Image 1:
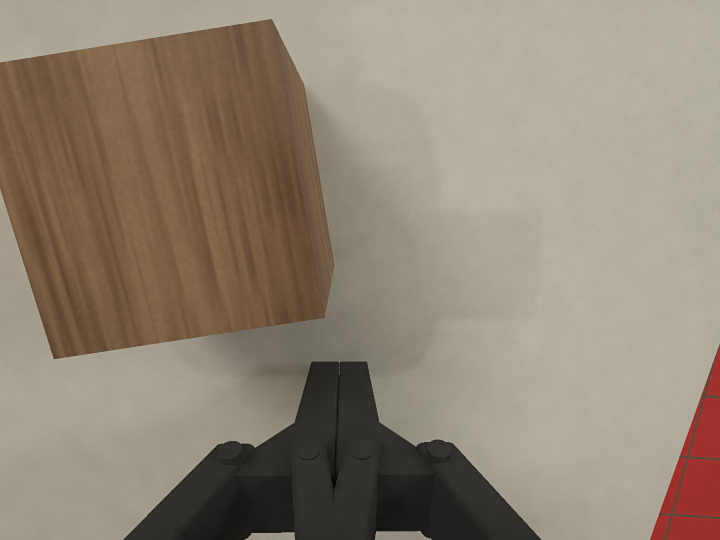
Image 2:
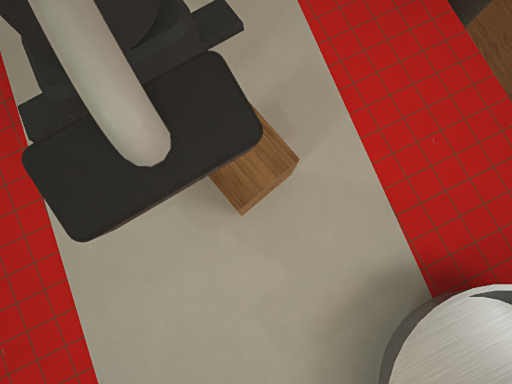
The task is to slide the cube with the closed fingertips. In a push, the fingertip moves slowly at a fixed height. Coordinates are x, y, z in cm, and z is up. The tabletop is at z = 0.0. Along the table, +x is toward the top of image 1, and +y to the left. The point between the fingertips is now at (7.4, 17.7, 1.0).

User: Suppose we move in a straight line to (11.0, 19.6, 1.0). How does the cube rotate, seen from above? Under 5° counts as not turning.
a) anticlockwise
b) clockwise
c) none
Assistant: c

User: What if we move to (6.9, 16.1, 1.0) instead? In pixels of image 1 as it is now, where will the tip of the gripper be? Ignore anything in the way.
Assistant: (400, 402)

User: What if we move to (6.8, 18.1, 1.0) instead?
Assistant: (325, 407)

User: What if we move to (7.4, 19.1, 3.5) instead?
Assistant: (272, 438)
